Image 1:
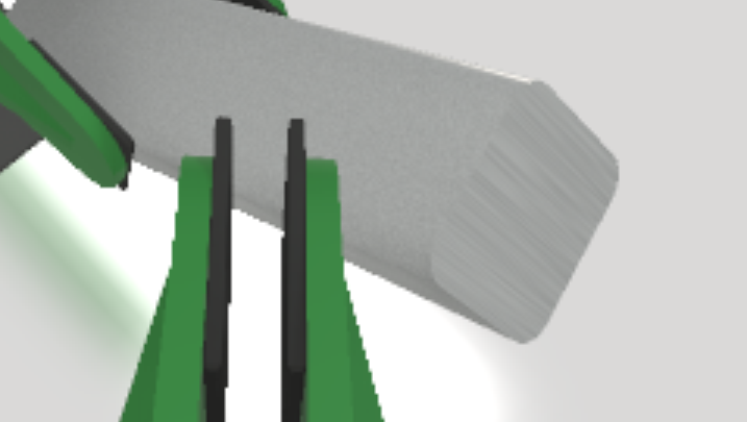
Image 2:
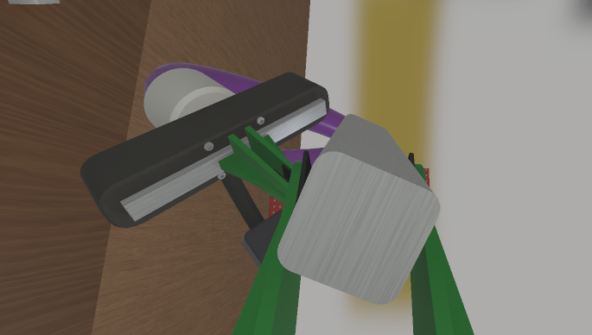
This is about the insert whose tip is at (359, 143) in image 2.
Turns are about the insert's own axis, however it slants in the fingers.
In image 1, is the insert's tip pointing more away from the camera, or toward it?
toward
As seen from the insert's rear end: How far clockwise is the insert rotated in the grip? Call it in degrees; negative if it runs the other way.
+22
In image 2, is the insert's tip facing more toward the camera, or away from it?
away
